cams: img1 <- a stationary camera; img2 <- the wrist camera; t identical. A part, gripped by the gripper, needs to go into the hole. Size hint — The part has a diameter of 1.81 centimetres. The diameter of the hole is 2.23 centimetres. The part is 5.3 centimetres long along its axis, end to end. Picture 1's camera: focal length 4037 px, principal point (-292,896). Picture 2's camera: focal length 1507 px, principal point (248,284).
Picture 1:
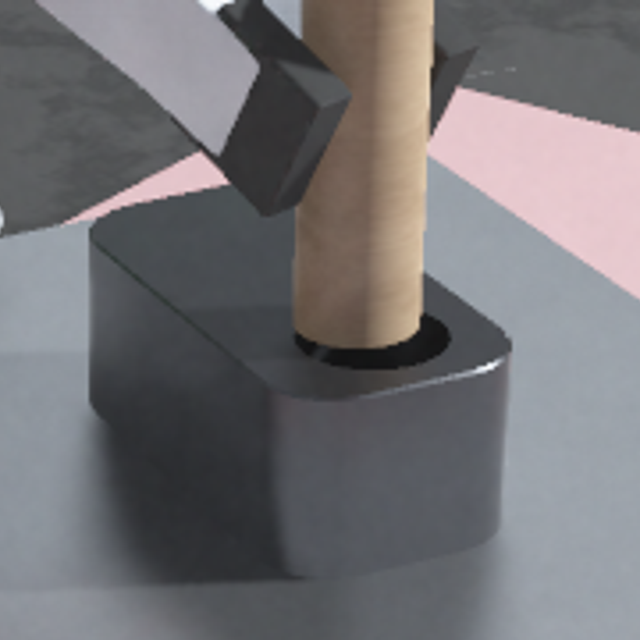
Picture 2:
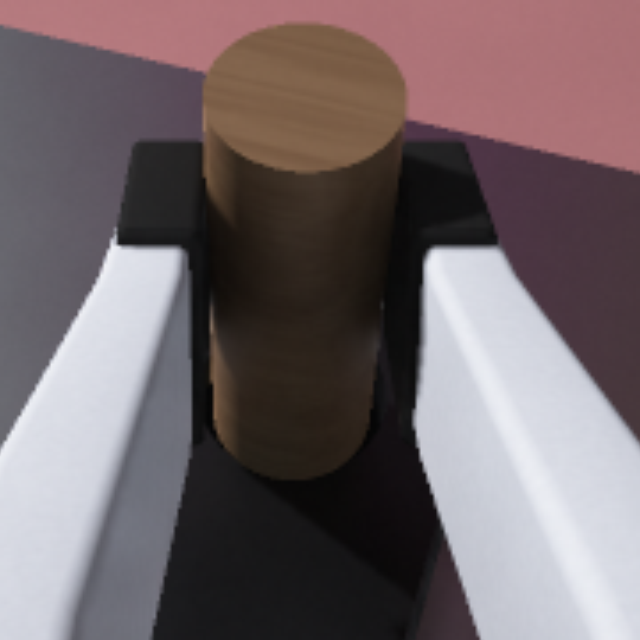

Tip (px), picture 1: (356,321)
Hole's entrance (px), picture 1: (372,336)
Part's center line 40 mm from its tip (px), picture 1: (365,57)
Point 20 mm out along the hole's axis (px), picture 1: (377,207)
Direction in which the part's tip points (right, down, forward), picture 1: [0.06, 0.84, 0.54]
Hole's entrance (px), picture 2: (292,393)
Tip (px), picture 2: (291,411)
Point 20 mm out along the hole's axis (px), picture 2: (296,292)
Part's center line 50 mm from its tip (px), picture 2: (304,117)
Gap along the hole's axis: 1.2 mm
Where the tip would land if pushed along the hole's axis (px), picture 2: (291,417)
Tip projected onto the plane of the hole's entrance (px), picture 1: (355,329)
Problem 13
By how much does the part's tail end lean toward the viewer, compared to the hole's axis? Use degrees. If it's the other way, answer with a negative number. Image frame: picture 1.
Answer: 0
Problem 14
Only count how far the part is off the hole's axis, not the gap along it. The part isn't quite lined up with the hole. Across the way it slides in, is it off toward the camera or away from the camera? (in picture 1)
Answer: away
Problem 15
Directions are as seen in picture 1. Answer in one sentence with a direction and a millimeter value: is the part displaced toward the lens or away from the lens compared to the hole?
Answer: It is displaced 2.4 mm away from the lens.
